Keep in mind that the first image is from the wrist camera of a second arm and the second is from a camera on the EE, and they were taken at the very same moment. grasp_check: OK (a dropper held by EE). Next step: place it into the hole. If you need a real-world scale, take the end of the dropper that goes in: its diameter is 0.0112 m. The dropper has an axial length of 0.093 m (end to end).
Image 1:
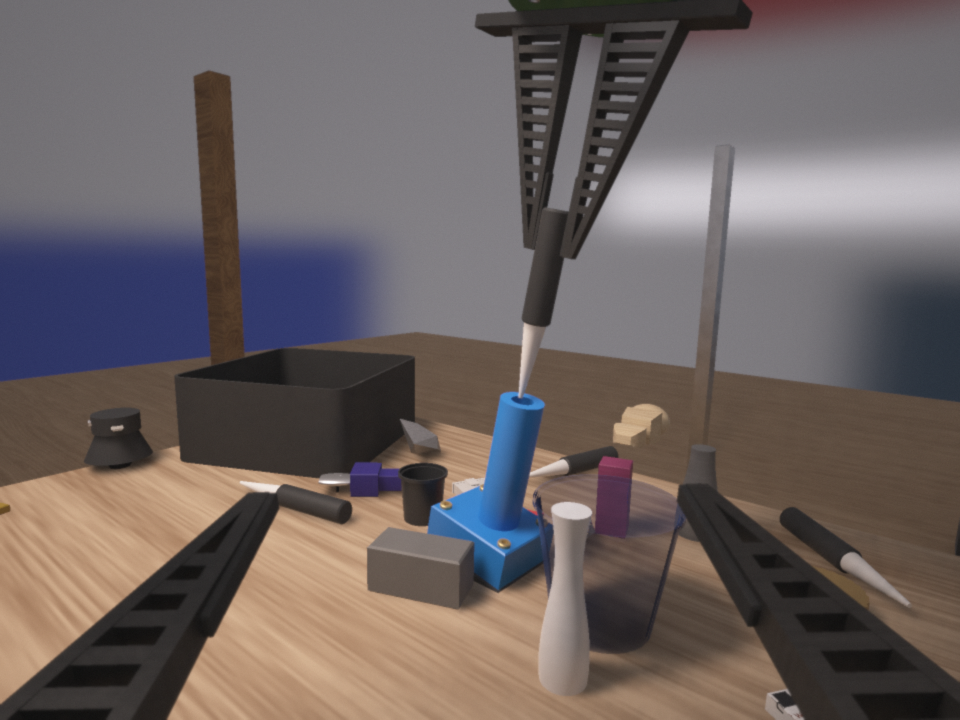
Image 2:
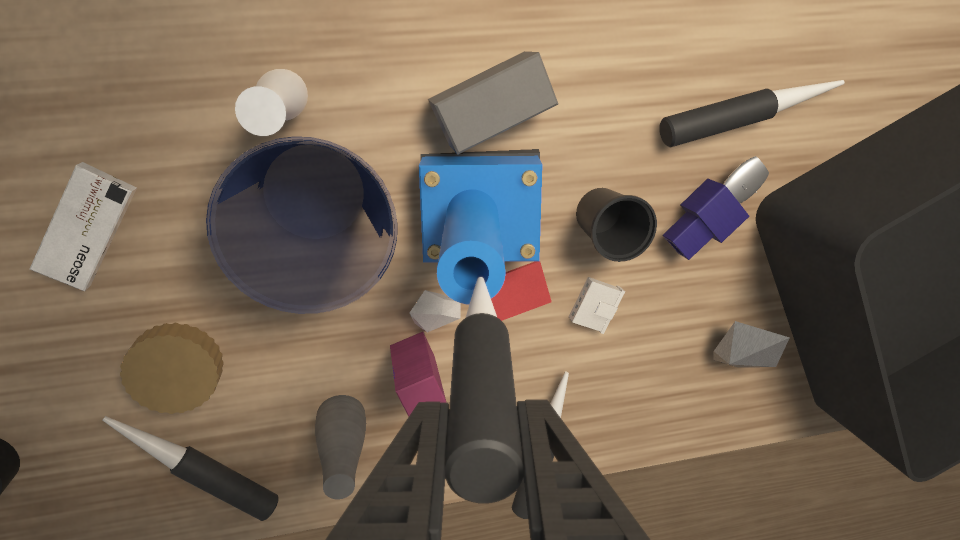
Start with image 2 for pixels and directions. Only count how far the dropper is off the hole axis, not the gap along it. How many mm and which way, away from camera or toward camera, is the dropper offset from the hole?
2.3 mm away from the camera.
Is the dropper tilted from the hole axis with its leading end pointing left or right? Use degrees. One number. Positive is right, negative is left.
0
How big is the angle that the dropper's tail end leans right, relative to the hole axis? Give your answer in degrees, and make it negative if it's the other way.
0
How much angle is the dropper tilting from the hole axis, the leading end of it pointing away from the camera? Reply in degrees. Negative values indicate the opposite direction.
0
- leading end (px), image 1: (520, 397)
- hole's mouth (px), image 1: (522, 400)
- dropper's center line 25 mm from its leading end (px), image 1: (530, 350)
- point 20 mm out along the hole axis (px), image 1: (530, 362)
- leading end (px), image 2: (480, 280)
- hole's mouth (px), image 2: (471, 273)
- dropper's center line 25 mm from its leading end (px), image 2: (481, 313)
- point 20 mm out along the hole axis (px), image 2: (470, 298)
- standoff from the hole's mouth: 0.2 mm
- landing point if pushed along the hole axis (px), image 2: (480, 280)
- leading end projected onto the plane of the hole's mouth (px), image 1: (520, 397)
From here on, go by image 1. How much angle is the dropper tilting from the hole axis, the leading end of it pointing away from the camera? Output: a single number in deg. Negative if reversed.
0
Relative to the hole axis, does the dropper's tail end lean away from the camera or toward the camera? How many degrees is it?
0 deg
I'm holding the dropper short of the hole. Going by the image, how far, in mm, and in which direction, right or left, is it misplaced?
1.2 mm, left
